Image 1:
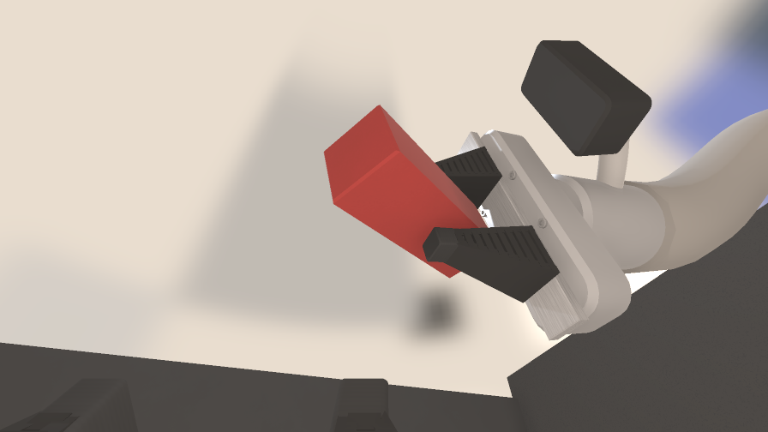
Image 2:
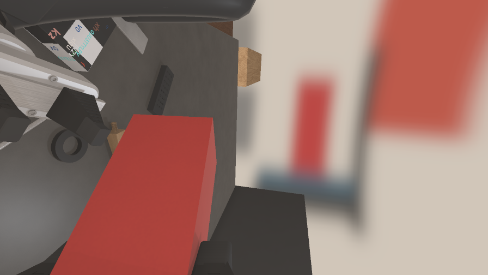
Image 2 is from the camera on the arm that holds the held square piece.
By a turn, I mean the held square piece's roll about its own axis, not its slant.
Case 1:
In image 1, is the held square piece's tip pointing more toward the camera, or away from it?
Toward

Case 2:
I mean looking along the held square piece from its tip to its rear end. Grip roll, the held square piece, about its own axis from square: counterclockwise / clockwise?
Counterclockwise

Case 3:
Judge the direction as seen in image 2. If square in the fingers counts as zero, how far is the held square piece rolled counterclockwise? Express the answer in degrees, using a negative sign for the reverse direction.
-3
